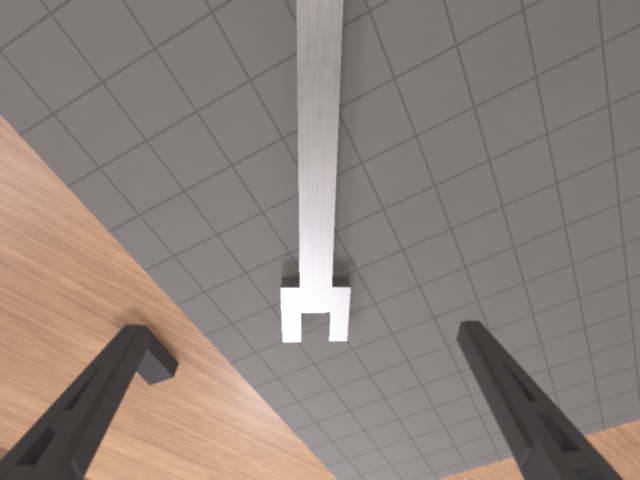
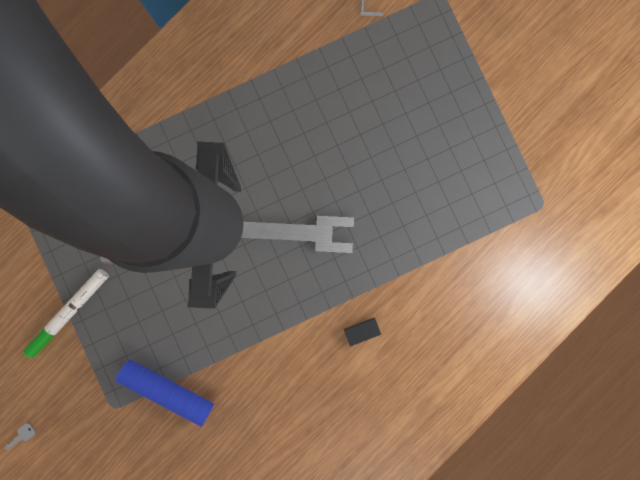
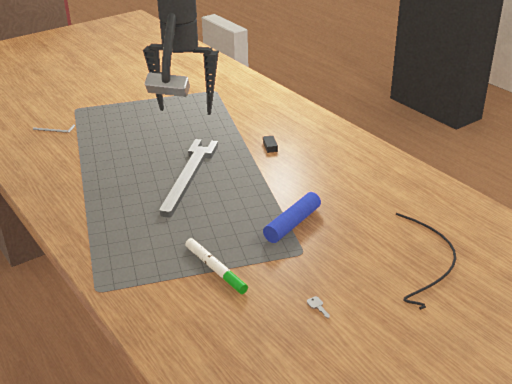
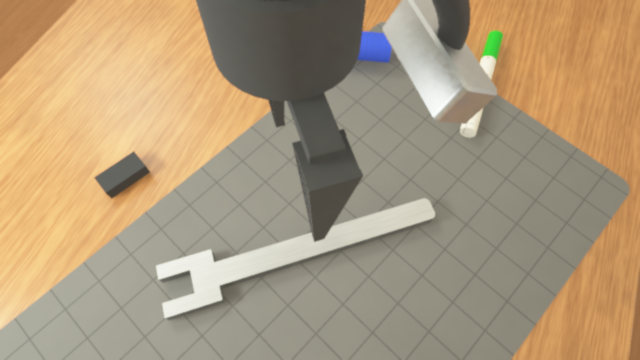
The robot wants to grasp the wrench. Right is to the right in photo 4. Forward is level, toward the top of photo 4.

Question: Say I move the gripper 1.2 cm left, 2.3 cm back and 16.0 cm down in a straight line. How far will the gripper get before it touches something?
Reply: About 13.8 cm
